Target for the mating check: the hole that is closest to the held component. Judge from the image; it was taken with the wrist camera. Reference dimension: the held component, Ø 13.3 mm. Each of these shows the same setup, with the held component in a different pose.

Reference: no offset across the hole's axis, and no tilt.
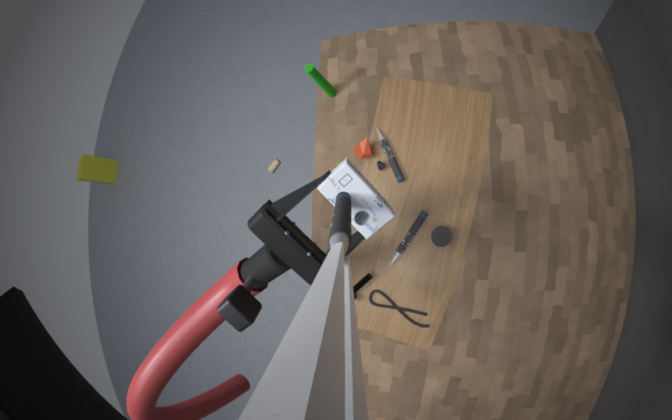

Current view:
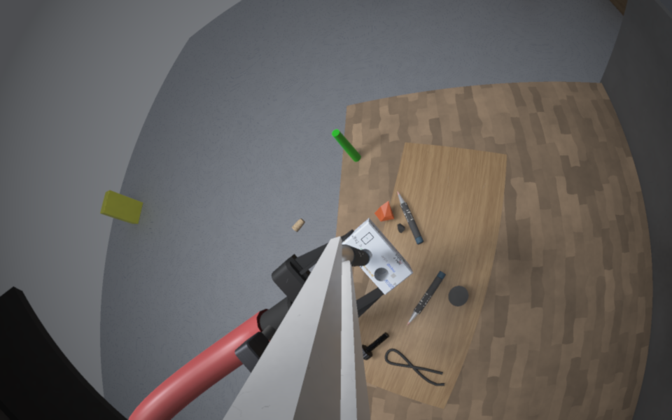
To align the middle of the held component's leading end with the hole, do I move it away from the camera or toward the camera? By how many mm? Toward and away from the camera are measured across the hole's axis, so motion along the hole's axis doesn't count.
Away, 1.3 mm
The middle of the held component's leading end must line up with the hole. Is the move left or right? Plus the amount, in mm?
Right, 1.9 mm
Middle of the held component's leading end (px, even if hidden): (362, 258)
